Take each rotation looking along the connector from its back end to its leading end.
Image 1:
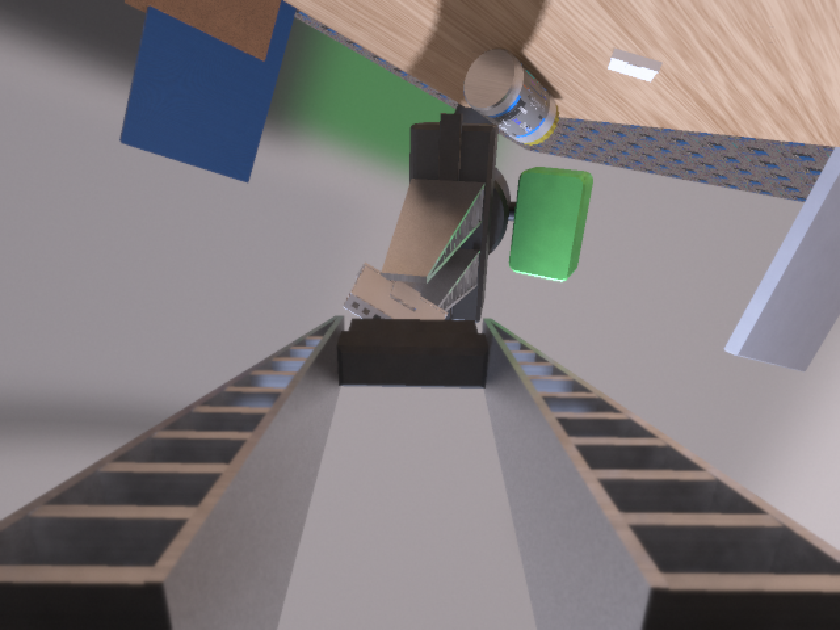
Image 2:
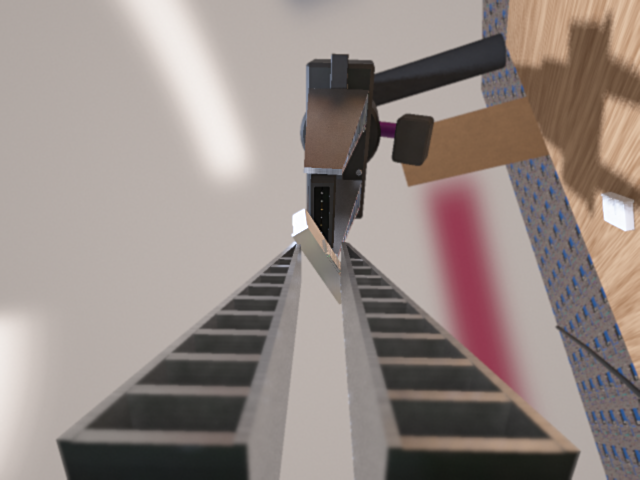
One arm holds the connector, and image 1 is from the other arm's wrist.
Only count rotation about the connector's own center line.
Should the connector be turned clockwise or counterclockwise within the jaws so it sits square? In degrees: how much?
Clockwise, 31°

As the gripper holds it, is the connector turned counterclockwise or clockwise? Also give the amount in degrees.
Counterclockwise, 31°
